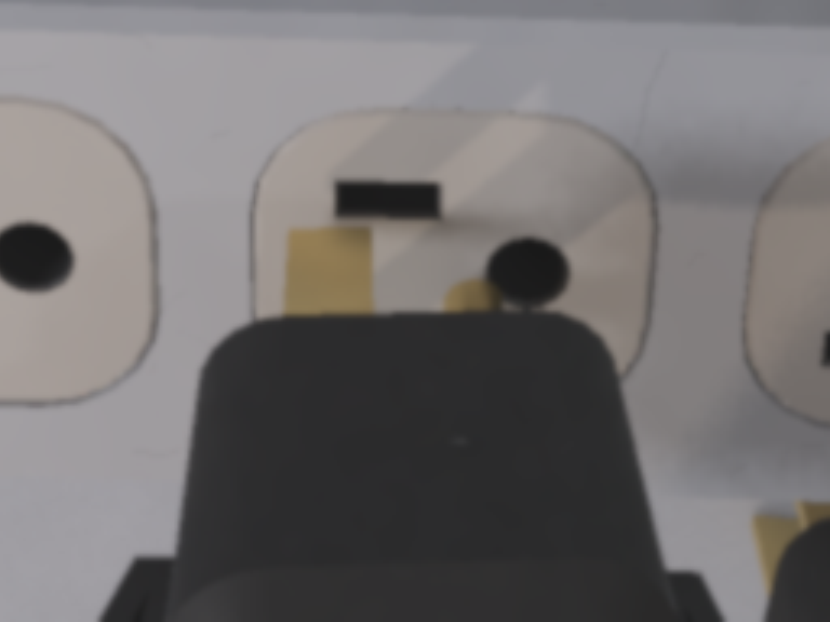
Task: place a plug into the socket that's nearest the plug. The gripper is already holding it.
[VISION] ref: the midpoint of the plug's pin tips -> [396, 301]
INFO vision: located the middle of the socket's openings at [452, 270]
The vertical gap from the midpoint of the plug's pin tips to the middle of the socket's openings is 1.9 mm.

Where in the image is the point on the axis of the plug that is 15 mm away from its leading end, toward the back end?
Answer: [403, 461]

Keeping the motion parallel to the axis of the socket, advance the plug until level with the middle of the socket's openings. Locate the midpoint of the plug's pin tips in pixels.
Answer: [397, 284]

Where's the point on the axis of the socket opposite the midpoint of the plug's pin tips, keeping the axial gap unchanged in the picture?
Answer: [452, 288]

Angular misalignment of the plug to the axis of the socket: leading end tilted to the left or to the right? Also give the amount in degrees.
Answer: 4° left

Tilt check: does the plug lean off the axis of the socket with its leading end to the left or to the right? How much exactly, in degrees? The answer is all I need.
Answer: 4° left

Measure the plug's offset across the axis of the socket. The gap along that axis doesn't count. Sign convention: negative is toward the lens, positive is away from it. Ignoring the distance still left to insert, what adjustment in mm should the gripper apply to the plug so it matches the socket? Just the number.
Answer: -1.4

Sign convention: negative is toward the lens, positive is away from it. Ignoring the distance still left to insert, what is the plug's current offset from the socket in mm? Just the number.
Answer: 1.4

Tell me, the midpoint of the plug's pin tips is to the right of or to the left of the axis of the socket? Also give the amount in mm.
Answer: 4.3 mm left

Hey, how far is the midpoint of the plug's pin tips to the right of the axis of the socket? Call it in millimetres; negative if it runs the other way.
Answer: -4.3

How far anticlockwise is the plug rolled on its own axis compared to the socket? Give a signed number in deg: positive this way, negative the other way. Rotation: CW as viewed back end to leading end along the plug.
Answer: 0

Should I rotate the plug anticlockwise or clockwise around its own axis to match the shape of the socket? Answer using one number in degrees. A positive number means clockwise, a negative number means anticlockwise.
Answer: 0

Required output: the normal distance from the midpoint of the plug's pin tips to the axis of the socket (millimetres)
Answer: 4.5
